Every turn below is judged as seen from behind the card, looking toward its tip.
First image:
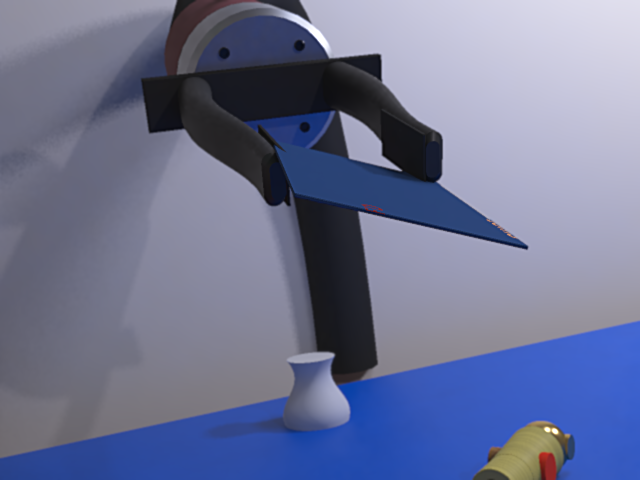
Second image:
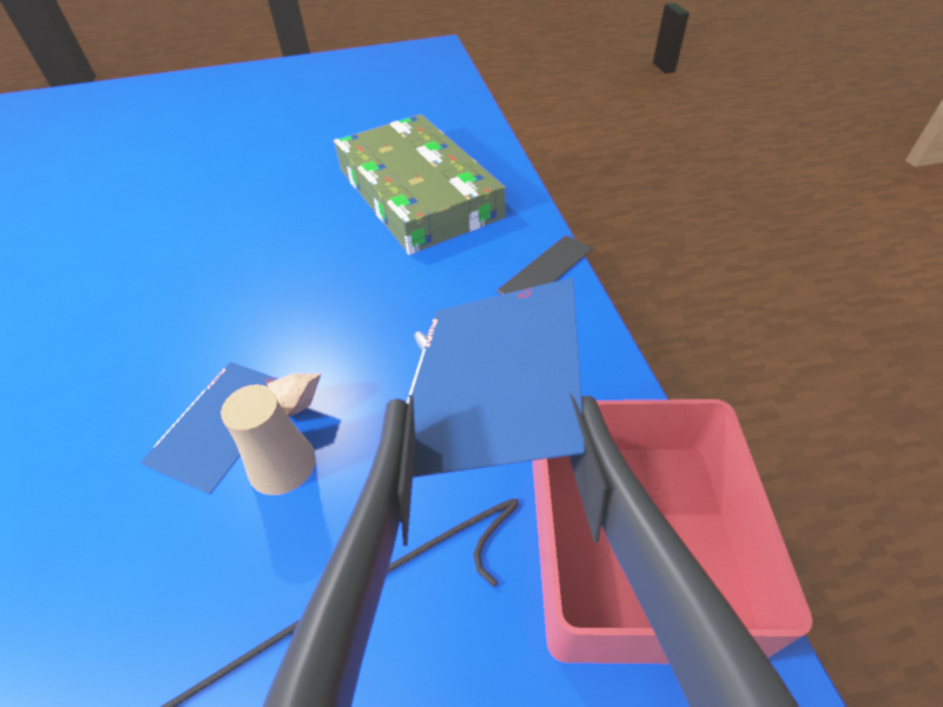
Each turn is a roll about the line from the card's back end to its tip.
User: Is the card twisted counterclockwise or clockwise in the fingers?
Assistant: counterclockwise

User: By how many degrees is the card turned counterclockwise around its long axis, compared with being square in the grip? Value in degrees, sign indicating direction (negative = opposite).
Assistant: +19.6

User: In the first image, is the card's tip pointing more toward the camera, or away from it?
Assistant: toward
